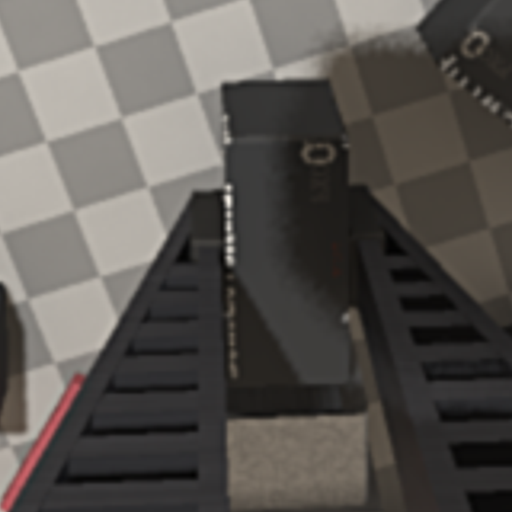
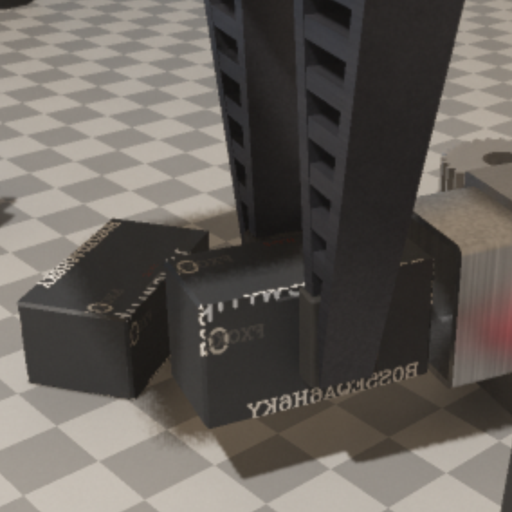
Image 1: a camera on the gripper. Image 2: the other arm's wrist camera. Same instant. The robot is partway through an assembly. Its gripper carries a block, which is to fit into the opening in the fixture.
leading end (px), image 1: (284, 342)
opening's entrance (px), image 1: (284, 358)
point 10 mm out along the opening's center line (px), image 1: (284, 309)
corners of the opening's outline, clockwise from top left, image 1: (220, 314), (337, 310), (358, 408), (224, 413)
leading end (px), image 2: (407, 294)
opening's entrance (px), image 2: (422, 293)
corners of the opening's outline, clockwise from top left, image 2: (398, 207), (457, 253), (447, 380), (393, 328)
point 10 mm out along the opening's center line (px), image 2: (378, 303)
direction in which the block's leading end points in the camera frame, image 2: [0.89, -0.19, 0.42]
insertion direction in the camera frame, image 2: [0.89, -0.19, 0.41]
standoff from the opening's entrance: 3.6 mm
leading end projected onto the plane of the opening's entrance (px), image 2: (423, 291)
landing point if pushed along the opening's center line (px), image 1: (284, 360)
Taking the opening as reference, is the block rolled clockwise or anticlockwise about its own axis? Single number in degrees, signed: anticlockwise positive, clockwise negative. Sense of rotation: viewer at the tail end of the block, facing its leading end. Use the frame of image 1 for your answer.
0
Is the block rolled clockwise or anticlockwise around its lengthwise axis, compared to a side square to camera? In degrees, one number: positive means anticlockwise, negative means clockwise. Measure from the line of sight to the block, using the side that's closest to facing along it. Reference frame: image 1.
4
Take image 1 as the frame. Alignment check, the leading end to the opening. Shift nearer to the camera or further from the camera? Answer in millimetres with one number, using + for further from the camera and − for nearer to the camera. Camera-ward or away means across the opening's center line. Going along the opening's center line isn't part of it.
0.5
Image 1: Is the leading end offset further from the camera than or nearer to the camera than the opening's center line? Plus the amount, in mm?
0.5 mm nearer
